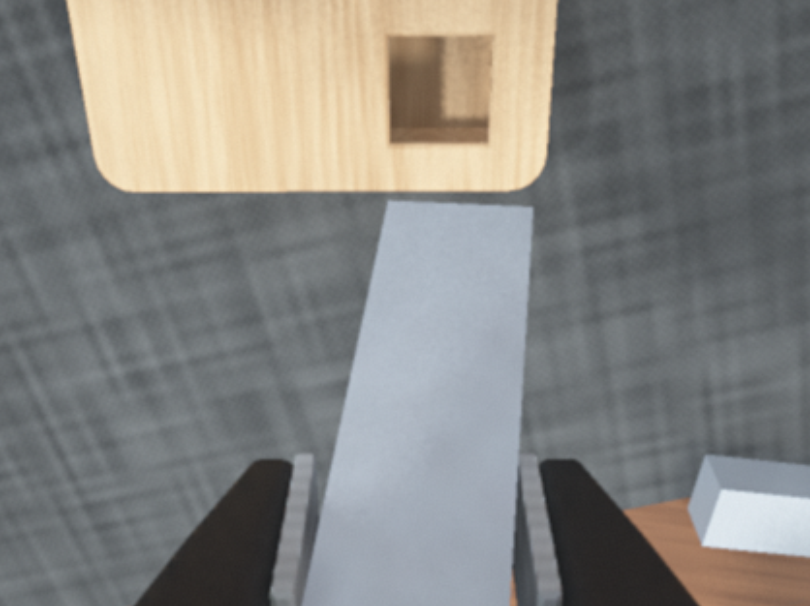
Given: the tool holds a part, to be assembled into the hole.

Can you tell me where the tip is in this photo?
(459, 264)
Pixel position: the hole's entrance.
(439, 92)
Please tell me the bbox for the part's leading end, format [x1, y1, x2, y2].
[388, 200, 533, 322]
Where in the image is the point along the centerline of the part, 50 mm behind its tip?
(422, 544)
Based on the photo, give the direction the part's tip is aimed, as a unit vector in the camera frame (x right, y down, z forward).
[0.11, -0.77, 0.63]
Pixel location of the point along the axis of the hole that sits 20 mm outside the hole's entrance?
(441, 115)
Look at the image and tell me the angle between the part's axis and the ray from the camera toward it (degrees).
36.5 deg
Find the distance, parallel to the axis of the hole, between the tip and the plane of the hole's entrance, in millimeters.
Unclear from nearly end-on: probably 76 to 100 mm. A side view would settle it.
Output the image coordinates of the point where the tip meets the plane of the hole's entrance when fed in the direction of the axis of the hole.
(444, 116)
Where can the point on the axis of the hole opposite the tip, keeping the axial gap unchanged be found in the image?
(452, 230)
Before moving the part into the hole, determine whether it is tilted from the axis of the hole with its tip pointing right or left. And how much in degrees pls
Right, 6.0 deg
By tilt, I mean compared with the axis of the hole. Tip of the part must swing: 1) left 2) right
1
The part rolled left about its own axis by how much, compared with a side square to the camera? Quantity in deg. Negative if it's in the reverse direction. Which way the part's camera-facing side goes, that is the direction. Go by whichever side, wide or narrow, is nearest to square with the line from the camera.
5.2
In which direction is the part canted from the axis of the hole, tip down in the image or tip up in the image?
Up
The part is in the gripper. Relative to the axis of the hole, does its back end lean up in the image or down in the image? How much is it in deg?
Down, 16.0 deg
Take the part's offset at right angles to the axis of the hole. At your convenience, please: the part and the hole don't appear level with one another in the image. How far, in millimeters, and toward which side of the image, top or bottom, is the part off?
Toward the bottom, 4.7 mm
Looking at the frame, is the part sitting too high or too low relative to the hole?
Too low
